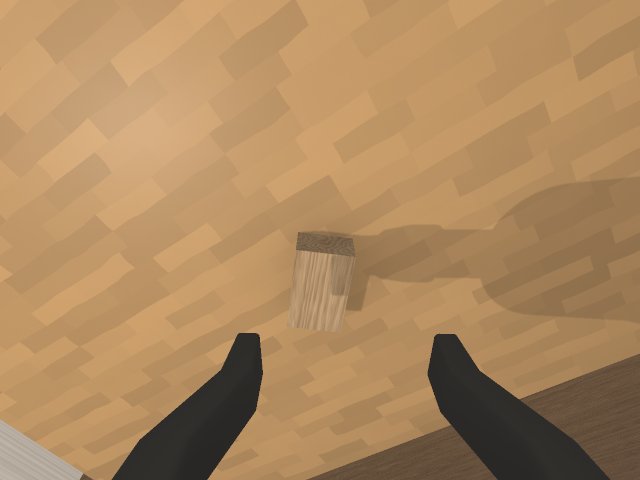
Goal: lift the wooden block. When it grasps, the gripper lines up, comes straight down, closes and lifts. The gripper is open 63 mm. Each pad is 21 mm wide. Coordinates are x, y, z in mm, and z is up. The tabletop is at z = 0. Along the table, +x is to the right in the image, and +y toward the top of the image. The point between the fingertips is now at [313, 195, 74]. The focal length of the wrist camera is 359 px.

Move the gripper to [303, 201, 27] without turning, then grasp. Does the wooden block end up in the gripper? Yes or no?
No

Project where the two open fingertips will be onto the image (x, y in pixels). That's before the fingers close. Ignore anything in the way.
[255, 272] and [386, 273]

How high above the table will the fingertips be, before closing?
27 mm

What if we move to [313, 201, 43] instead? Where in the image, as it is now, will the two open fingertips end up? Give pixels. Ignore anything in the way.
[270, 292] and [413, 293]

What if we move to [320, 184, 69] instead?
[284, 366] and [442, 366]

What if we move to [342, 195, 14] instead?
[334, 270] and [455, 271]

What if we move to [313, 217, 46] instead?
[267, 266] and [419, 267]

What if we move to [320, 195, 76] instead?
[280, 359] and [452, 359]

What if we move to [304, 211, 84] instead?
[224, 342] and [417, 343]

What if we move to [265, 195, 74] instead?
[133, 355] and [302, 355]

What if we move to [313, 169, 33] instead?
[276, 333] and [401, 334]
